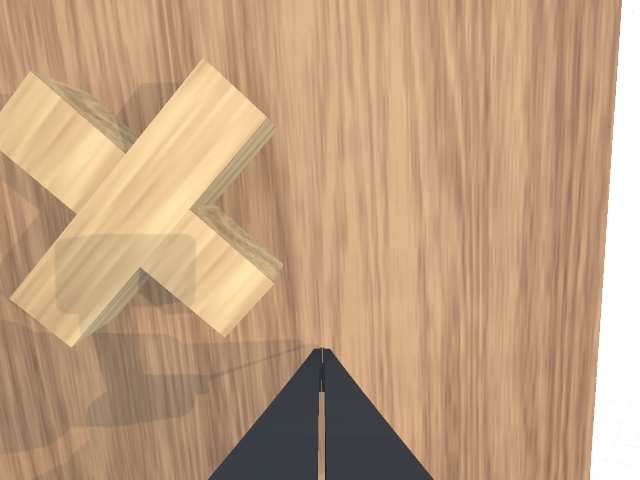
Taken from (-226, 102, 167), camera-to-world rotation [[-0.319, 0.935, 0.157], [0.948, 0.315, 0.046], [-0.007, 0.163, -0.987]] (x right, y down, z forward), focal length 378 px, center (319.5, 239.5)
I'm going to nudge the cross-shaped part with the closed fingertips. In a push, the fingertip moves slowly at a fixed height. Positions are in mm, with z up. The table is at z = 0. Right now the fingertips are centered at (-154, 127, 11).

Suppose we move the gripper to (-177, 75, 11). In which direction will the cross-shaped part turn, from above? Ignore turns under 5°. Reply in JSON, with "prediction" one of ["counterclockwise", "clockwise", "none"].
{"prediction": "none"}

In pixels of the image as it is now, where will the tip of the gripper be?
(224, 266)
